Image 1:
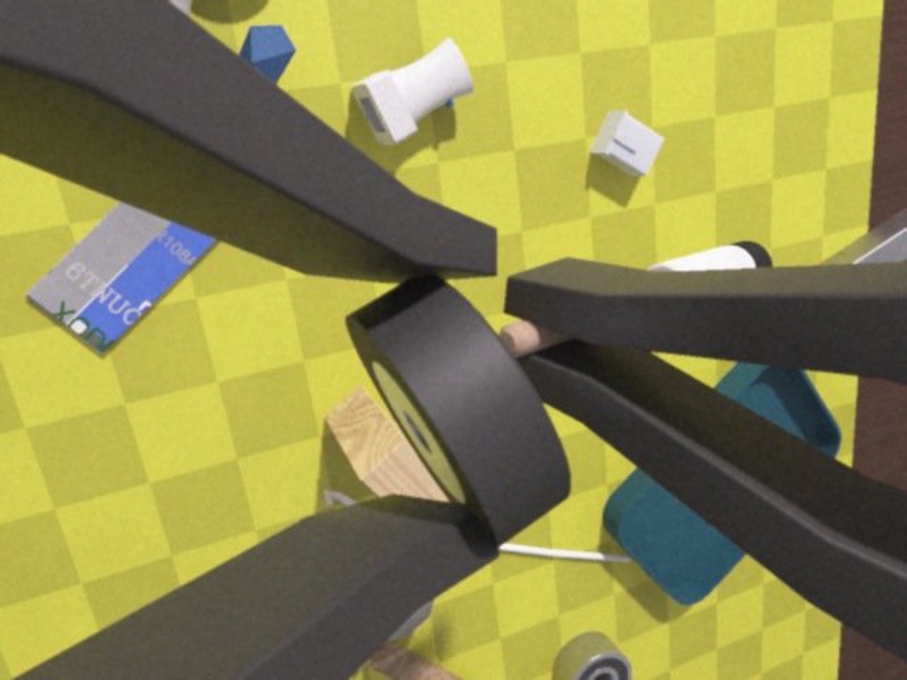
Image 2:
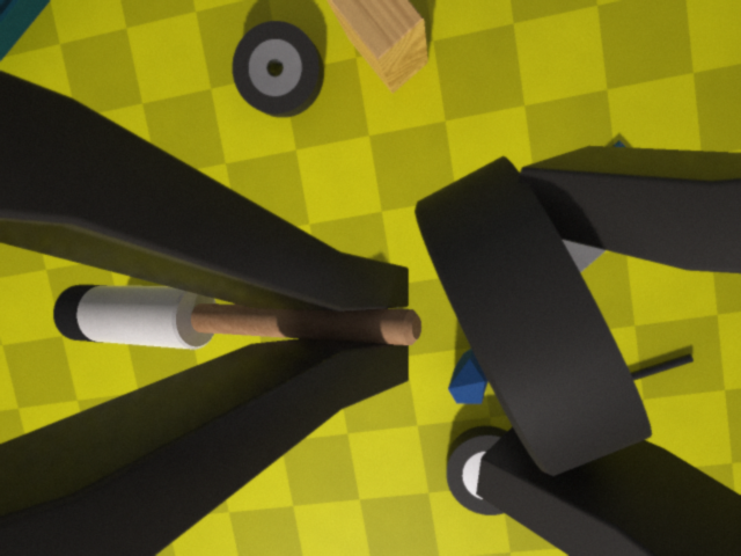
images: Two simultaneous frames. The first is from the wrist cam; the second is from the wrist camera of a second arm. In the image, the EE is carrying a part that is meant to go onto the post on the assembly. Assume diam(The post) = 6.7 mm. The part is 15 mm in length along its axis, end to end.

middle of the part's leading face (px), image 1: (490, 385)
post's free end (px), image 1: (506, 342)
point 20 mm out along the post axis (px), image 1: (428, 367)
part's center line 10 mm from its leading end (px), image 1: (441, 417)
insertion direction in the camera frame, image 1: [0.74, -0.22, 0.63]
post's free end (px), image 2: (416, 327)
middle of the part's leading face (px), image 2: (480, 334)
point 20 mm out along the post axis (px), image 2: (526, 332)
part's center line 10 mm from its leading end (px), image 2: (540, 305)
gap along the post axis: 15.4 mm
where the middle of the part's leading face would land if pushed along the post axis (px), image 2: (390, 329)
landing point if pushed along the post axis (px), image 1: (549, 363)
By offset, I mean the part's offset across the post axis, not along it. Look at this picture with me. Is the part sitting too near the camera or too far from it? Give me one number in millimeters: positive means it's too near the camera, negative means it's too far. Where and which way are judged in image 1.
+8.8 mm
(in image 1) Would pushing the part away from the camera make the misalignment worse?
No
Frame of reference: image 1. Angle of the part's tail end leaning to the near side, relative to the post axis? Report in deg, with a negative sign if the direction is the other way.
-27
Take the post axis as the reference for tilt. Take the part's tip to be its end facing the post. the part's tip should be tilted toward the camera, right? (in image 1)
no
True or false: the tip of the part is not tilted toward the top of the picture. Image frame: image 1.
False
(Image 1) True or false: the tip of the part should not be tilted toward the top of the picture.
True
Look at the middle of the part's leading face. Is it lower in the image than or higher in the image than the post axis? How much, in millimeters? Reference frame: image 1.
6.3 mm lower
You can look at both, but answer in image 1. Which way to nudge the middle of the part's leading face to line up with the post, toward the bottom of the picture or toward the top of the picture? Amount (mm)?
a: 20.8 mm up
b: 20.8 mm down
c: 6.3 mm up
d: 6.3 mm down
c
